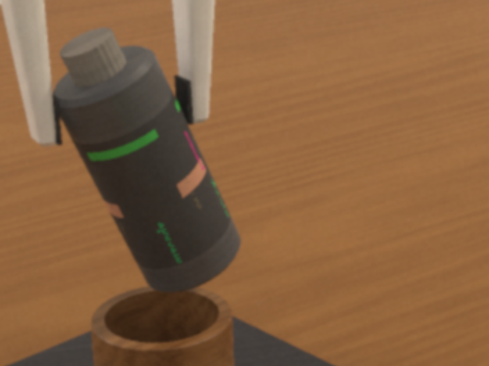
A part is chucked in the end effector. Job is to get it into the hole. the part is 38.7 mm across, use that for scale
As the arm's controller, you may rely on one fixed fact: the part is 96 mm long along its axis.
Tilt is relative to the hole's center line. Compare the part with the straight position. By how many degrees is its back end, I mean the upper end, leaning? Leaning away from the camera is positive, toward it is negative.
-7.7°
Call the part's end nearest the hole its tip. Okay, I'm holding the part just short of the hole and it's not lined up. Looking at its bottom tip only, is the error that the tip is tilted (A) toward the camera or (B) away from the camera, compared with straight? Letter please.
B
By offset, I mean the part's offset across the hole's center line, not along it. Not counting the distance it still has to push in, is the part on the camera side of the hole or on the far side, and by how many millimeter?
On the far side, 15.6 mm.
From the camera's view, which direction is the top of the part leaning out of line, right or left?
Left
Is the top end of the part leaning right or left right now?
Left
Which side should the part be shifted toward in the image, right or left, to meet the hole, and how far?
Left, 12.9 mm
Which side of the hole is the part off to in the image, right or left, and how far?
Right, 12.9 mm
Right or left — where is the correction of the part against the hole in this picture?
Left
